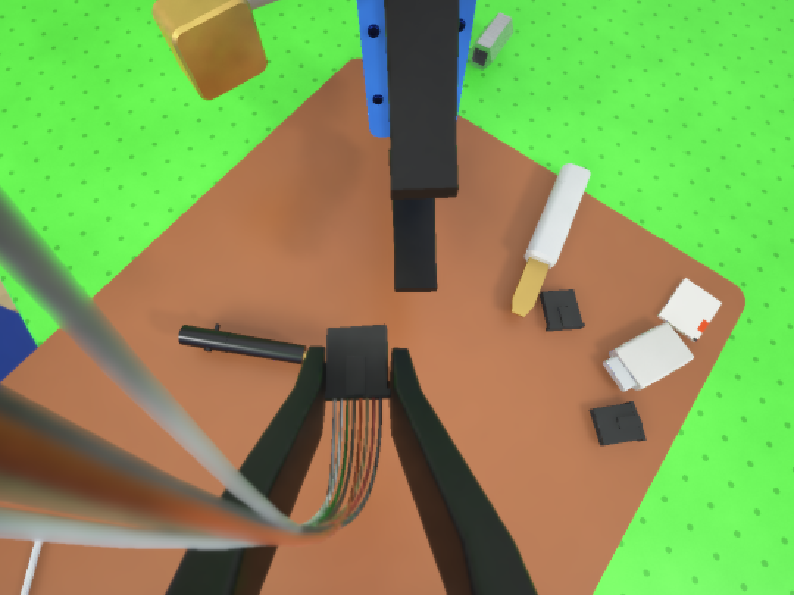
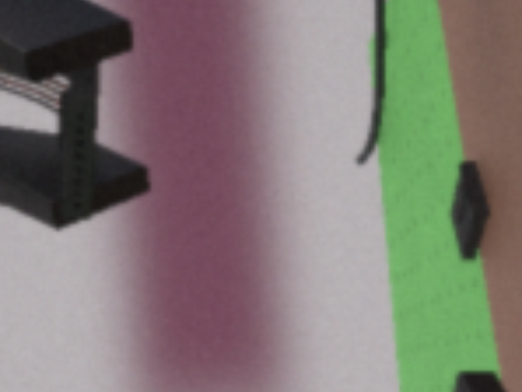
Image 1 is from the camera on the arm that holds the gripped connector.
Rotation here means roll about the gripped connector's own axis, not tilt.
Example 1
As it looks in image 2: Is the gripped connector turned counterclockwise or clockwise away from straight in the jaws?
clockwise
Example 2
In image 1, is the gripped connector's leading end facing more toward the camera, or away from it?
away
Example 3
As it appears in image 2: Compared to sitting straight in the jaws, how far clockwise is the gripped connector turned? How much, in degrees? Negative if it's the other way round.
10
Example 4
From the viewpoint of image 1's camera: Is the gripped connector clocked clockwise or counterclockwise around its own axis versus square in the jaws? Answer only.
counterclockwise
